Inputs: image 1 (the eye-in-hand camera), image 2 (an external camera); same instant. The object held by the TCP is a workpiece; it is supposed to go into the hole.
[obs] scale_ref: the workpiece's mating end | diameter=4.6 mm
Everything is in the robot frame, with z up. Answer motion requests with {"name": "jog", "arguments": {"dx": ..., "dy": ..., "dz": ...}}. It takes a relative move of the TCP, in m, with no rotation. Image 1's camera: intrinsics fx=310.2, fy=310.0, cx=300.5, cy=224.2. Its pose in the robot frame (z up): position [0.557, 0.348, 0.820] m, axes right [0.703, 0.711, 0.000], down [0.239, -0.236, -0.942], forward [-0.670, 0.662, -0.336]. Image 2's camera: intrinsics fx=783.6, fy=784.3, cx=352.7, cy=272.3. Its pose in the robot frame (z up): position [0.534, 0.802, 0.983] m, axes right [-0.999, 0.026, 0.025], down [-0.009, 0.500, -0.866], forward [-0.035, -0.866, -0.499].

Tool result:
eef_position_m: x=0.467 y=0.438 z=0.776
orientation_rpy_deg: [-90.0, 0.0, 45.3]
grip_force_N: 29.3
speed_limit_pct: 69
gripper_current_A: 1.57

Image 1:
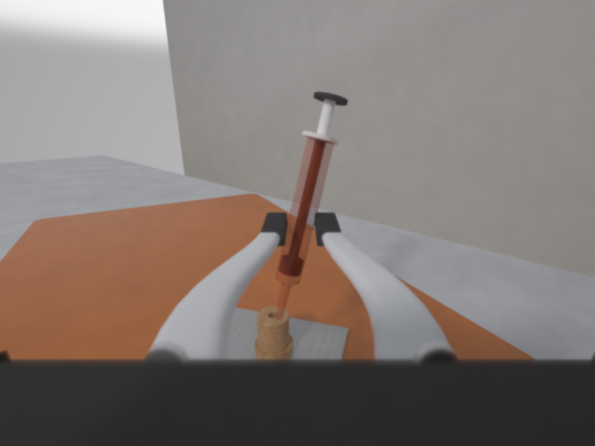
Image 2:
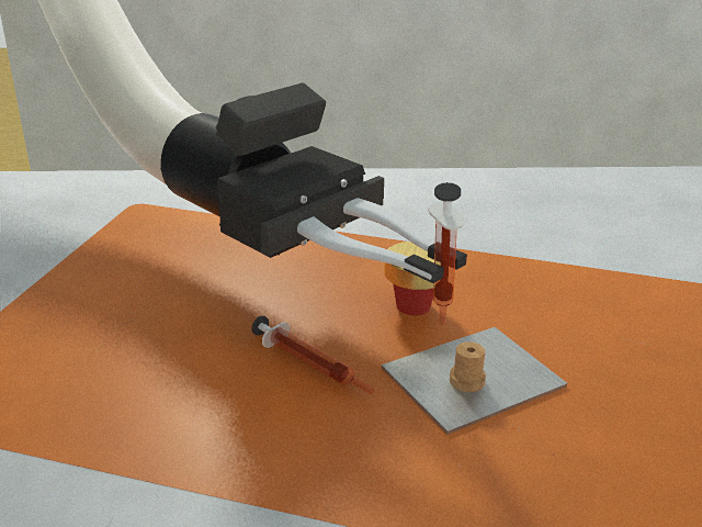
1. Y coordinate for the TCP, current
0.438 m
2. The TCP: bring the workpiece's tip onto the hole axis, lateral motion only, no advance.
{"name": "jog", "arguments": {"dx": -0.016, "dy": 0.010, "dz": 0.000}}
